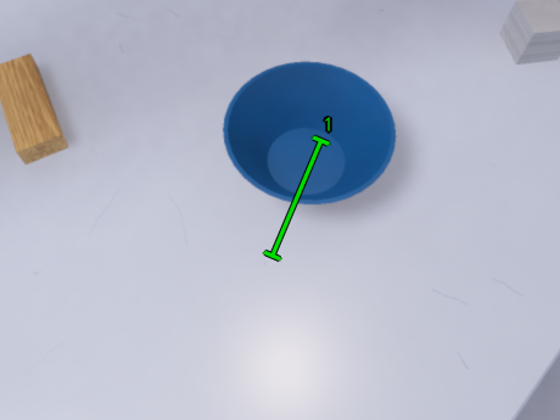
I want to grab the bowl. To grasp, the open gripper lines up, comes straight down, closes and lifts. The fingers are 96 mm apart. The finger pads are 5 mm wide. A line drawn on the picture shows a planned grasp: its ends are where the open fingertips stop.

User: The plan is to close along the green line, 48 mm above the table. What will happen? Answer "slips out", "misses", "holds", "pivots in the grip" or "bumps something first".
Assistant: pivots in the grip
